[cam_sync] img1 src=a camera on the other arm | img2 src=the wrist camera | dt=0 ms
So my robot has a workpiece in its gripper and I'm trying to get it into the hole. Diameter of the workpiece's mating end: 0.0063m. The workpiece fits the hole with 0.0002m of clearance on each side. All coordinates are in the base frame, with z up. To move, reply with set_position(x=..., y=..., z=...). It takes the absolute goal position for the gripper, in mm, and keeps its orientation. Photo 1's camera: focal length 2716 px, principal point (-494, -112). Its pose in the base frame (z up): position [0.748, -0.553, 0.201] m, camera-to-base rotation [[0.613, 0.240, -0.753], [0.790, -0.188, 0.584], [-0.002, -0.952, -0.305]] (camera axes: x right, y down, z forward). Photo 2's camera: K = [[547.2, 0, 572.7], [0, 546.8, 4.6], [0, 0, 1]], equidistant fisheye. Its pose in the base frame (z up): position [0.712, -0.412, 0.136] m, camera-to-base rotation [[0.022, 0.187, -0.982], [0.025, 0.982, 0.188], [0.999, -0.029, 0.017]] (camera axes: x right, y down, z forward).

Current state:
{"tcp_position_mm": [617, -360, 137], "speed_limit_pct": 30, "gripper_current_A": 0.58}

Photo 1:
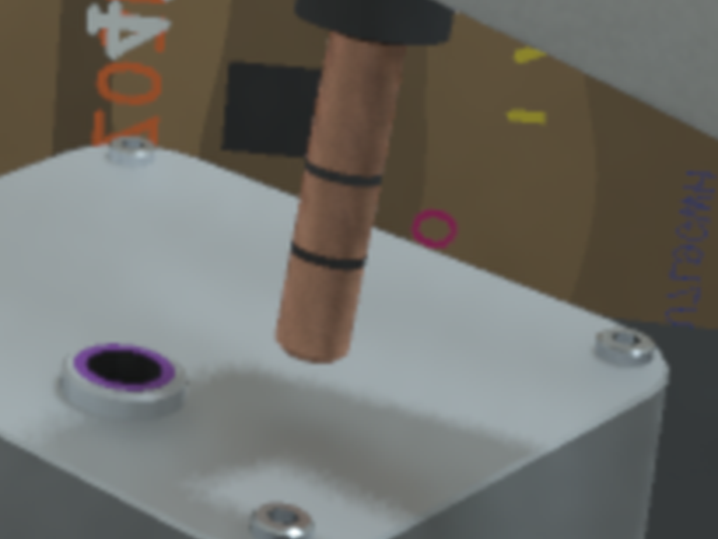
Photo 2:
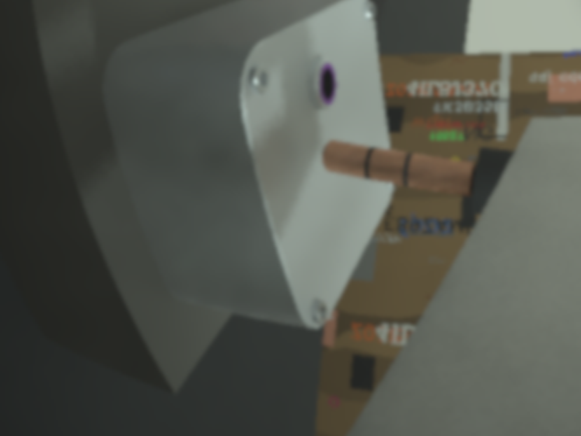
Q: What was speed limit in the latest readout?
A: 30%

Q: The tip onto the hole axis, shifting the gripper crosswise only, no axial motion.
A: set_position(x=606, y=-371, z=137)

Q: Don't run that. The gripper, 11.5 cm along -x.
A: set_position(x=502, y=-360, z=137)
